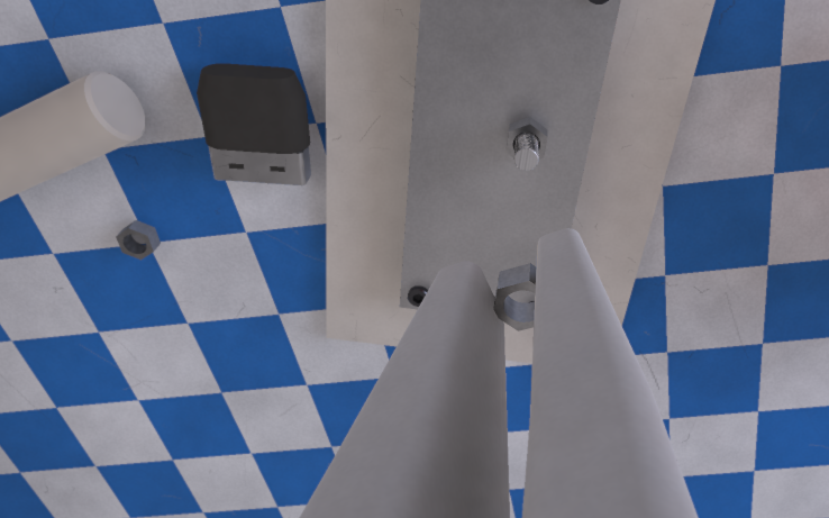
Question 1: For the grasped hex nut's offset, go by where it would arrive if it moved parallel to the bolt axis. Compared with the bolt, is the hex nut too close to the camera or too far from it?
Too close

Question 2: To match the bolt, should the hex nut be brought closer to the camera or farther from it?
Farther

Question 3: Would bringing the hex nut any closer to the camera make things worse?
Yes
